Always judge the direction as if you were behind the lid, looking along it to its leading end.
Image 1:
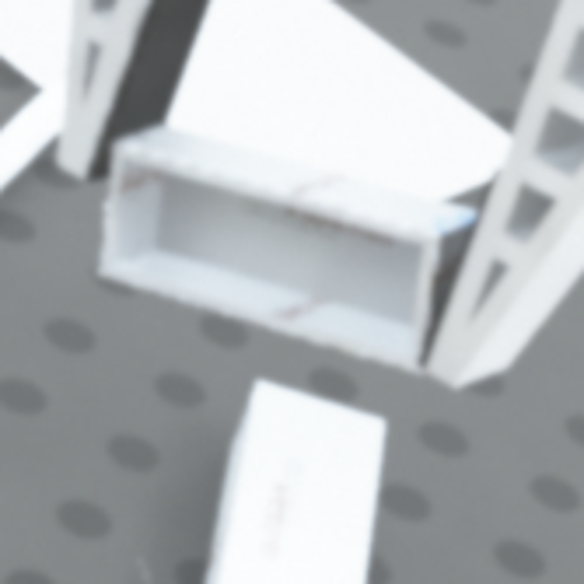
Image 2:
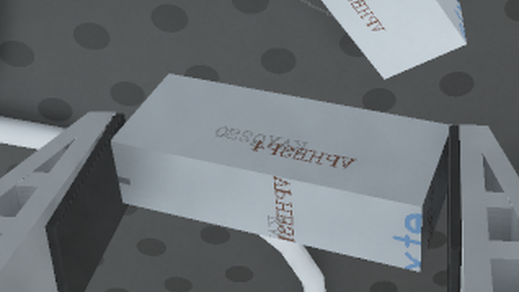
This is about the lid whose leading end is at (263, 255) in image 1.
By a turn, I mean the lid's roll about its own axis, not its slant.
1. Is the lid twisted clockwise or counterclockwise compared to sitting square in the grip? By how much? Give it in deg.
Clockwise, 13 degrees

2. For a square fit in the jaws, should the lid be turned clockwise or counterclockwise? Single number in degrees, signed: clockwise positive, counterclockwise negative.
-13

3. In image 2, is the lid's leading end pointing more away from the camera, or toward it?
Away
